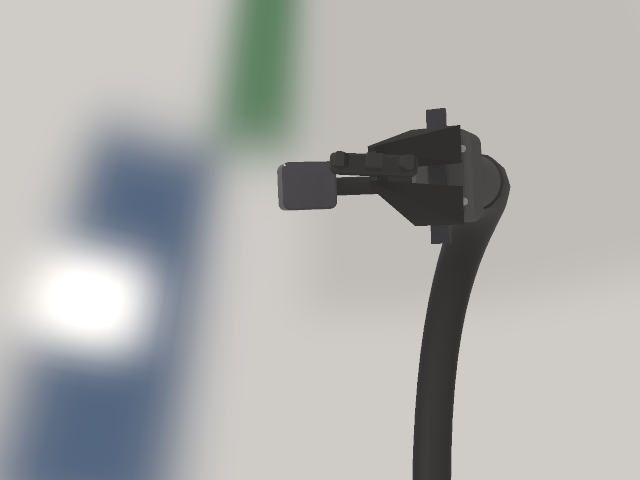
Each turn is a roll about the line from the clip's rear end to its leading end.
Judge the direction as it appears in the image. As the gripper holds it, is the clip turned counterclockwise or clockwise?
Clockwise
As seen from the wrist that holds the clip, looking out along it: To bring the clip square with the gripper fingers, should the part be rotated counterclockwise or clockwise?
Clockwise
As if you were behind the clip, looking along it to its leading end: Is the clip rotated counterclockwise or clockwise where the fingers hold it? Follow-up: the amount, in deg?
6 degrees counterclockwise
